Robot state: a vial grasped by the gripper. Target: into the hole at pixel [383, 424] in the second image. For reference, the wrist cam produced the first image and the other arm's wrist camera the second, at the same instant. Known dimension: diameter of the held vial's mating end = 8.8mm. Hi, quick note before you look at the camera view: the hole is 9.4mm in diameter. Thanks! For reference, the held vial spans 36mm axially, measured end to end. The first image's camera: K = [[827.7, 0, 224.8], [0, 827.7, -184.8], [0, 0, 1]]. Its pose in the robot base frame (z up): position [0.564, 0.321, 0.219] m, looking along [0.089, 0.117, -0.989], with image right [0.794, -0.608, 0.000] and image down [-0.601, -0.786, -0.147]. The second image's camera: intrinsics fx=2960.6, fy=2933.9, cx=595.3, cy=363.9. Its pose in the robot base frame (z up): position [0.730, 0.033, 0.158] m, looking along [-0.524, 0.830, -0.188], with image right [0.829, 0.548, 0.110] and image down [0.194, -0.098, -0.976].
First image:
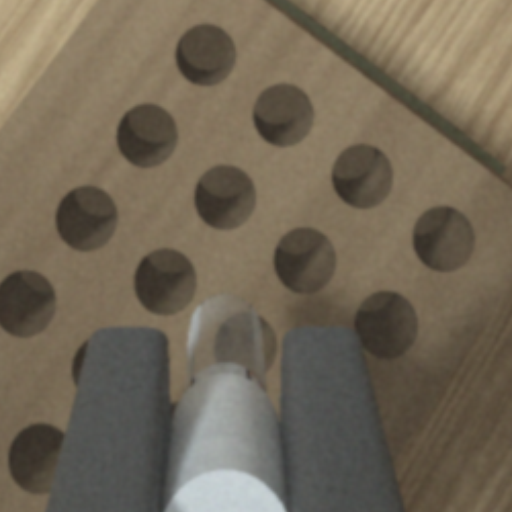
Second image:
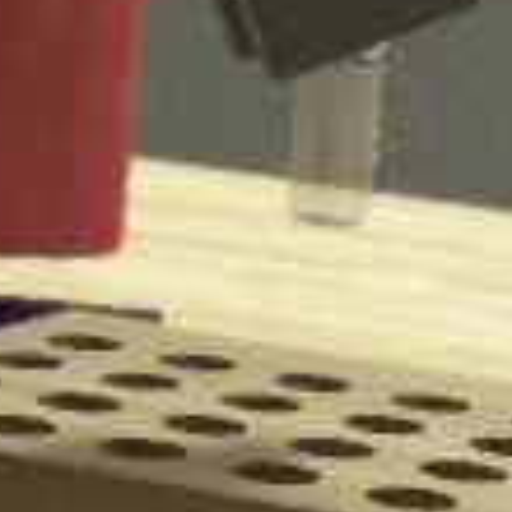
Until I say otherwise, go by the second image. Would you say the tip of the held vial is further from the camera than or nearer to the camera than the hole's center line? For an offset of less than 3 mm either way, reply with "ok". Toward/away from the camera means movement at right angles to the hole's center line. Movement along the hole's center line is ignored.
ok

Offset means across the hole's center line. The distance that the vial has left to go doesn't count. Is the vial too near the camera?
Yes

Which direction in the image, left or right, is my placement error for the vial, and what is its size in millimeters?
Left, 8 mm
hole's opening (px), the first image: (225, 197)
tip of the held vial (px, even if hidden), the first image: (225, 329)
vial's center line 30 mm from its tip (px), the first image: (225, 491)
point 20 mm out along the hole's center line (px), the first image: (225, 246)
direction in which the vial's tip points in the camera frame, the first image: [0.00, 0.15, 0.99]
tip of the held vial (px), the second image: (326, 221)
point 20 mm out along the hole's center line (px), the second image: (401, 247)
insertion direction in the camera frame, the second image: [-0.11, 0.98, 0.19]
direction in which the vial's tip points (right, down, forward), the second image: [-0.11, 0.98, 0.19]
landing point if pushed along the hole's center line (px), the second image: (307, 422)
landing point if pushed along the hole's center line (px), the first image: (225, 258)
